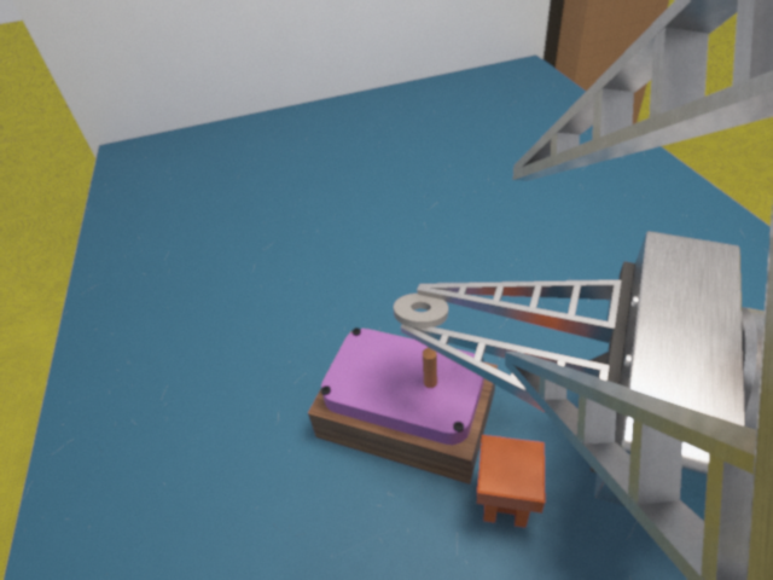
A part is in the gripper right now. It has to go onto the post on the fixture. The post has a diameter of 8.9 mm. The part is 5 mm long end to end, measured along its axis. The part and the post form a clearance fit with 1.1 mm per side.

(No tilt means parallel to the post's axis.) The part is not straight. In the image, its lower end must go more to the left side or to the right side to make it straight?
right

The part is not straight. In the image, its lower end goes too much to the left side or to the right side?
left

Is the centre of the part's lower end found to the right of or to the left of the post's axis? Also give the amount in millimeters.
Left, 3.8 mm

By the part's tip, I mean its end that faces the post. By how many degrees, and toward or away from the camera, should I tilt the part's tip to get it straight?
15.5 degrees, away from the camera.

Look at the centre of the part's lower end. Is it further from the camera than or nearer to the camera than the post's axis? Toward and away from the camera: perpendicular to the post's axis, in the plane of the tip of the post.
Nearer
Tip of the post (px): (429, 353)
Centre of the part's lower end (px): (420, 314)
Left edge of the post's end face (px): (421, 353)
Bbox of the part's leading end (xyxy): [393, 300, 447, 329]
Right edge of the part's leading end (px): (447, 314)
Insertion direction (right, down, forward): [0.08, 0.71, 0.70]
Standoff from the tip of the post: 37.3 mm
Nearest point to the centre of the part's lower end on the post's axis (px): (427, 310)
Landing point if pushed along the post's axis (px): (423, 356)
